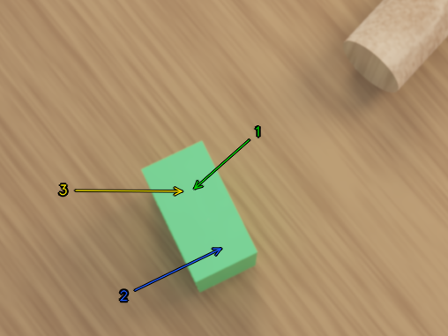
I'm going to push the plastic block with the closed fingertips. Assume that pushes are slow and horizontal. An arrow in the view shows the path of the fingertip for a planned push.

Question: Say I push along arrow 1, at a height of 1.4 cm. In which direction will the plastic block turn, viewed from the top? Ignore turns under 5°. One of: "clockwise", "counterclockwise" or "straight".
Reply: counterclockwise
